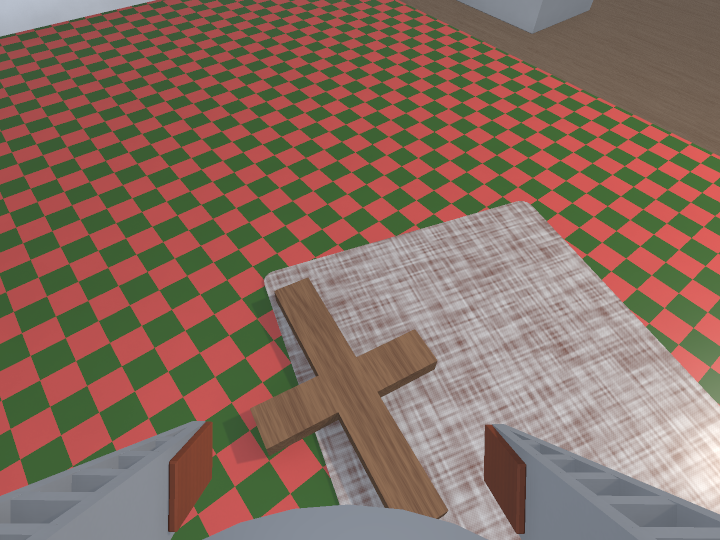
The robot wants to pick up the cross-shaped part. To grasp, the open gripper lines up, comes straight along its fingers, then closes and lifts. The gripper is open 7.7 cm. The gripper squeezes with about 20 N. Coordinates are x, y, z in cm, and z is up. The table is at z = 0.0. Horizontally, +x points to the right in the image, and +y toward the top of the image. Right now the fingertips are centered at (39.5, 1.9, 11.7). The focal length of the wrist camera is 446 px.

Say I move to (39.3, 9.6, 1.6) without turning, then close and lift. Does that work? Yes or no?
No

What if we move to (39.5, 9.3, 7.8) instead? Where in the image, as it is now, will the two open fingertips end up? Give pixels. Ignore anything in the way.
(266, 310) and (435, 312)

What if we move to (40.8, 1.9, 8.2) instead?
(272, 482) and (494, 484)
